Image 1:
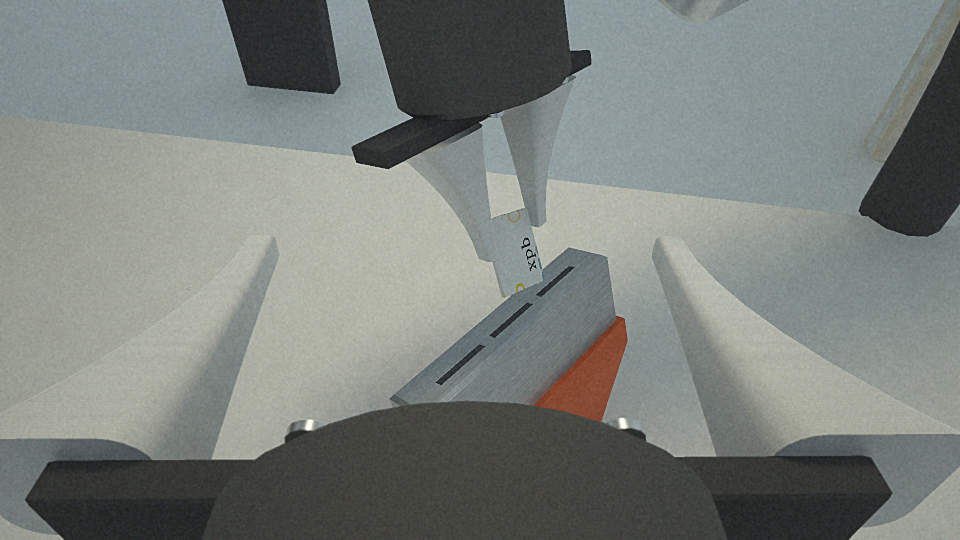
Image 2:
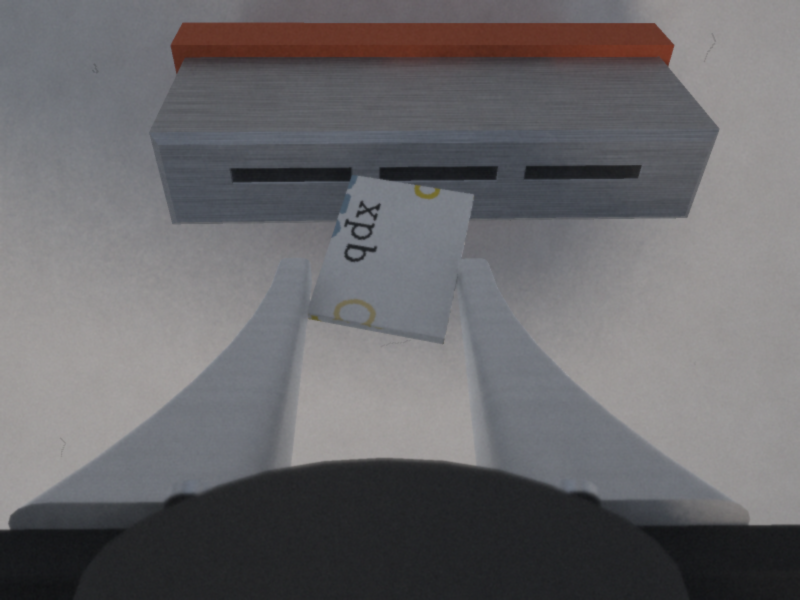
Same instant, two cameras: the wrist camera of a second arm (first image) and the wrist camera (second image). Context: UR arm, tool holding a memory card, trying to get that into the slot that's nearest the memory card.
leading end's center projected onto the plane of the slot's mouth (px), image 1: [530, 313]
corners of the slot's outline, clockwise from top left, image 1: [488, 335], [526, 302], [532, 304], [494, 337]
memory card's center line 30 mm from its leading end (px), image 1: [505, 218]
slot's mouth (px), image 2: [438, 174]
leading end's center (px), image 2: [412, 187]
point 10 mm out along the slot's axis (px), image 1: [506, 300]
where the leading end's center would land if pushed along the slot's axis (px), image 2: [408, 152]
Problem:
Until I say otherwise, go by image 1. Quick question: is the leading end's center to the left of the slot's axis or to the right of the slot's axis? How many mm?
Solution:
right, 8 mm
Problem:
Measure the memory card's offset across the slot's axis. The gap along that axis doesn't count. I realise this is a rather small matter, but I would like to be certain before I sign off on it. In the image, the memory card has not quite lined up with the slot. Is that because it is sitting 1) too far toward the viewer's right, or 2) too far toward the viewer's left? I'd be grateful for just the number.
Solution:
1
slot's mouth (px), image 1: [511, 319]
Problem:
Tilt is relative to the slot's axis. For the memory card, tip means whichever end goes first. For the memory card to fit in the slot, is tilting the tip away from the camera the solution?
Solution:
Yes
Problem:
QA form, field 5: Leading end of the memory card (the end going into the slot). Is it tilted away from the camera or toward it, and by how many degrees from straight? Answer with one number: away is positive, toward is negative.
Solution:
-23°
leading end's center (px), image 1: [524, 288]
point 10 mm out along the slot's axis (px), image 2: [443, 200]
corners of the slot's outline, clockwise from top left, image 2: [380, 167], [498, 166], [496, 180], [380, 181]
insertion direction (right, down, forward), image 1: [0.24, 0.83, 0.51]
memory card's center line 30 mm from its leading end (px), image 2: [377, 319]
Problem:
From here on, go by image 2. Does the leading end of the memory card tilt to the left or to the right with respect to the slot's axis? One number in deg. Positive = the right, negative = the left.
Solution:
17
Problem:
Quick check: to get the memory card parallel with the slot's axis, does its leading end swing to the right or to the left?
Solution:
left
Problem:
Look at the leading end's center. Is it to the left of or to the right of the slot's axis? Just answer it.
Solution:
left
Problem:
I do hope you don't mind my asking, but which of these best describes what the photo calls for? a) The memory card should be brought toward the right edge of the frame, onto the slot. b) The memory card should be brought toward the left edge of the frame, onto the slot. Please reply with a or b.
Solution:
a
